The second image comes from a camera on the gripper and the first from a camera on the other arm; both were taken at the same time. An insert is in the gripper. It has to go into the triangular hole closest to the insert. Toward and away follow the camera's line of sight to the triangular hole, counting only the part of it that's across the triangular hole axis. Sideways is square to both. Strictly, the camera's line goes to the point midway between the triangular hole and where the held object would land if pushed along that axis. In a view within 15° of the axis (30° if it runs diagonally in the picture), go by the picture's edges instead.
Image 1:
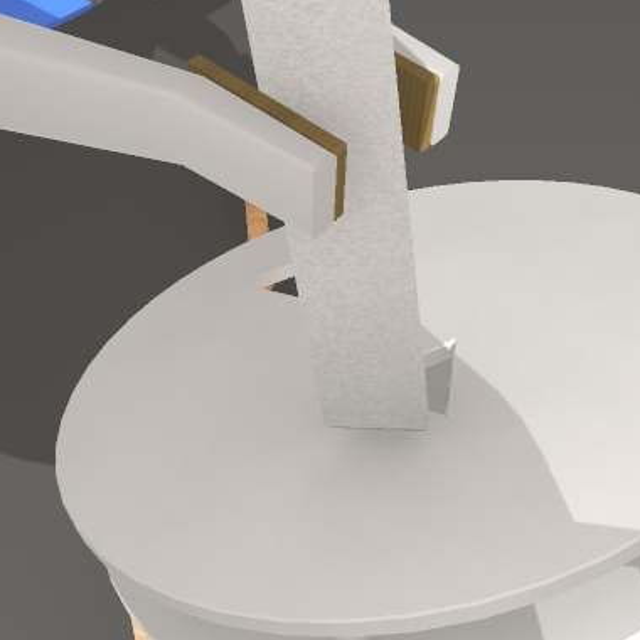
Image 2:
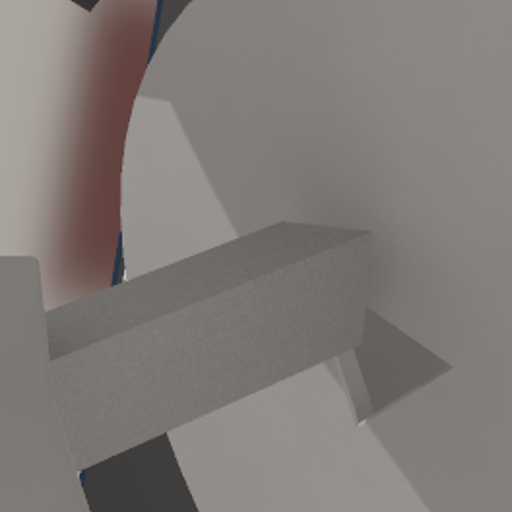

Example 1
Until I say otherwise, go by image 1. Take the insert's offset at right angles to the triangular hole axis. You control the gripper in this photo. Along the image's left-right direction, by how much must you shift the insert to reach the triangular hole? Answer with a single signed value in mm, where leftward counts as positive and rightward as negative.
-7.3 mm
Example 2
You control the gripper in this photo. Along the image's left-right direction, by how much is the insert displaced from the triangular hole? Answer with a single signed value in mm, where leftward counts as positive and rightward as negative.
+7.3 mm
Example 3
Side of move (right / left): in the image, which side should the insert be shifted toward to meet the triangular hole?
Right
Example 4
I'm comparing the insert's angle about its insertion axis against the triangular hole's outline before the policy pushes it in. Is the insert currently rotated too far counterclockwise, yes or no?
Yes.
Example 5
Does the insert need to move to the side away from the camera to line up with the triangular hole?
Yes
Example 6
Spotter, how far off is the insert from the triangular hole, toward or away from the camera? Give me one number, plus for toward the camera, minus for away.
+11.6 mm
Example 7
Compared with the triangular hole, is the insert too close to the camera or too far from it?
Too close
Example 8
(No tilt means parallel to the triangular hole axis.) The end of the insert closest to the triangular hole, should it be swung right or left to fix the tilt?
It should be swung right.
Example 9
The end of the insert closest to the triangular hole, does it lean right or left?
It leans left.
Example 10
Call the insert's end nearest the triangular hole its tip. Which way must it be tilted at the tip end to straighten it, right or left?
right
